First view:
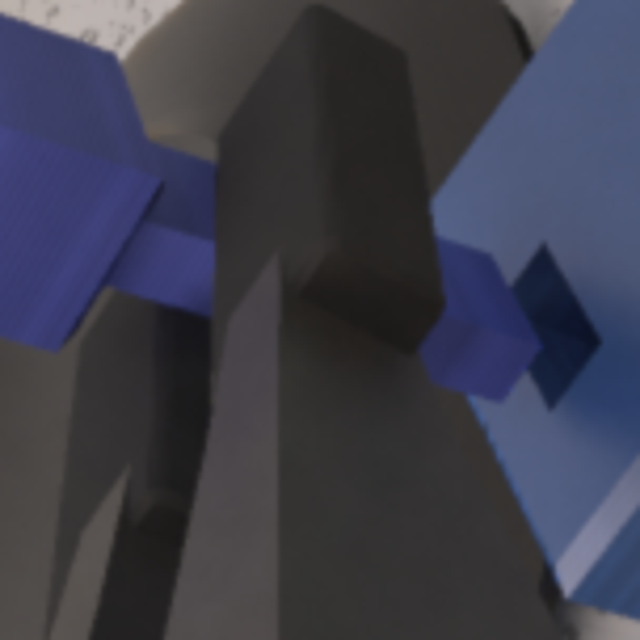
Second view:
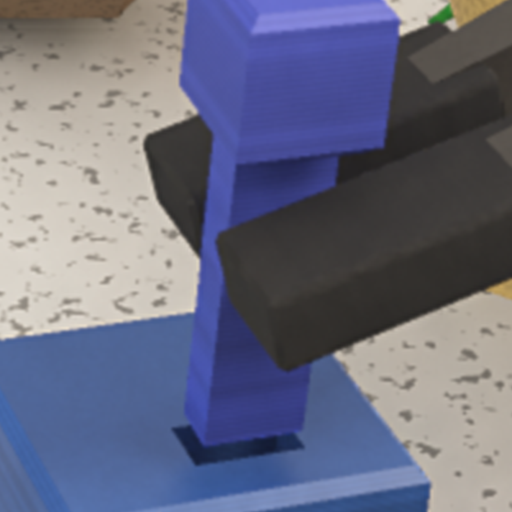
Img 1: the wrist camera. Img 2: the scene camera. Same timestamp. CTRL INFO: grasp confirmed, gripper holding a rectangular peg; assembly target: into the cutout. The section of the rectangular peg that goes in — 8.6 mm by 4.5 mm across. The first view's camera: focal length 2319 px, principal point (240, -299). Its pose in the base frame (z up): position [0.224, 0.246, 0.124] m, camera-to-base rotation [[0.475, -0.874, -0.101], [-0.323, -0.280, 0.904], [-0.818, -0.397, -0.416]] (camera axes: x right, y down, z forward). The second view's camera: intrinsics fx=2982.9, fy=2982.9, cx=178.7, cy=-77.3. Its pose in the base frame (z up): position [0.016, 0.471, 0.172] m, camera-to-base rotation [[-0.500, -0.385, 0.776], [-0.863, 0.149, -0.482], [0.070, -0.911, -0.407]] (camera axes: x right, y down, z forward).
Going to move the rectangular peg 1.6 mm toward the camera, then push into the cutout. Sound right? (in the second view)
Not yet. That move goes the wrong way. Swing the rectangular peg's rear end 2 degrees away from the camera, pivoting on its tip. Shift the rectangular peg 1.6 mm away from the camera. Then guide it straight in.
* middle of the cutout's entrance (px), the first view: (547, 324)
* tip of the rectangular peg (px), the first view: (501, 328)
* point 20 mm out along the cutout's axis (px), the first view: (278, 224)
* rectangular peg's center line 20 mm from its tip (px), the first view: (222, 240)
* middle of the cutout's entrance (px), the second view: (238, 438)
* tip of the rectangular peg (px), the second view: (242, 425)
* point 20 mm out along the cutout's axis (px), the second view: (258, 224)
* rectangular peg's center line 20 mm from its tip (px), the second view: (268, 214)
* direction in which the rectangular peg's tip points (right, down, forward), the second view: [-0.09, 0.89, 0.44]
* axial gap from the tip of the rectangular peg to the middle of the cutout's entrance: 2.3 mm
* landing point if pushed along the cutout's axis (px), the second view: (240, 449)
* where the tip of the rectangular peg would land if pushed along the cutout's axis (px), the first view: (530, 339)
